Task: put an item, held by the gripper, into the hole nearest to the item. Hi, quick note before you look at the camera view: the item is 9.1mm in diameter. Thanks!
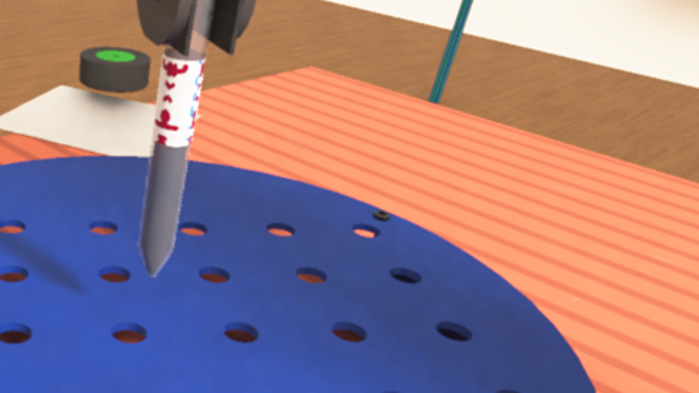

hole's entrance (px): [129, 332]
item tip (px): [151, 275]

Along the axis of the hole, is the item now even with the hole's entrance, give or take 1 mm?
no
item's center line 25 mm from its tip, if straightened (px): [162, 185]
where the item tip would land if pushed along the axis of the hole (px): [143, 336]

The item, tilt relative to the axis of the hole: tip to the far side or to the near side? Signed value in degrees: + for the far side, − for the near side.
+2
